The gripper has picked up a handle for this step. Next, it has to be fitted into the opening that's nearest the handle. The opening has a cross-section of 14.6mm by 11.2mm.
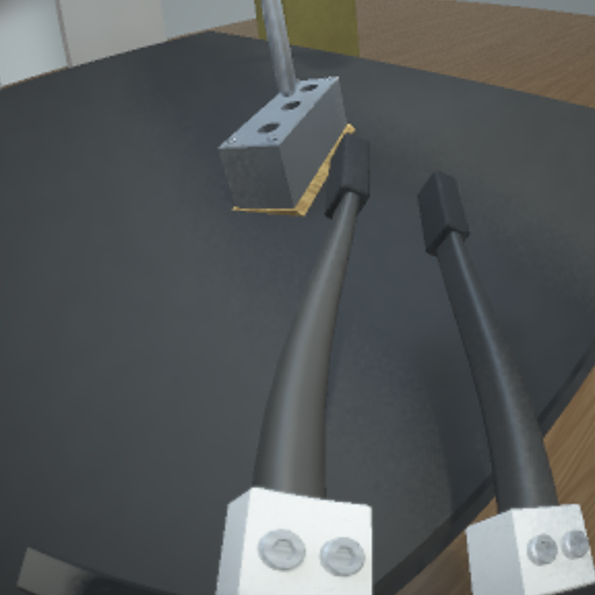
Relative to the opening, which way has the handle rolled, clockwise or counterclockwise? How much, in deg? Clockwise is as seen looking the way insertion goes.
Can't tell exactly from this view: somewhere between 21.0° clockwise and 21.0° counterclockwise. A closer look or another angle would help.
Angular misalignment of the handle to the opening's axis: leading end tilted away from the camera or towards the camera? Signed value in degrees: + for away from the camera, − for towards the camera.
-0.4
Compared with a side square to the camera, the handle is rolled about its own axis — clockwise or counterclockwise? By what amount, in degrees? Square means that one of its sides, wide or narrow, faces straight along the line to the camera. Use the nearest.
Unclear from this view: somewhere between 48.0° clockwise and 6.0° clockwise. A closer look or another angle would help.
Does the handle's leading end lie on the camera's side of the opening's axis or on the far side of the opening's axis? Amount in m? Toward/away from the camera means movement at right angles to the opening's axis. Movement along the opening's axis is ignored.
Hard to tell from this view: probably between 0.003 m to the camera's side and 0.015 m to the far side. A closer look or another angle would help.
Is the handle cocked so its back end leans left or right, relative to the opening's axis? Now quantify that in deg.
right, 0.5°
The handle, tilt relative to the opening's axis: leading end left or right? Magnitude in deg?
left, 0.5°
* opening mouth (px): [290, 105]
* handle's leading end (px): [289, 94]
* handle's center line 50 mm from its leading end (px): [272, 11]
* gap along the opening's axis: 0.007 m
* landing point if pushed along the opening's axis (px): [291, 105]
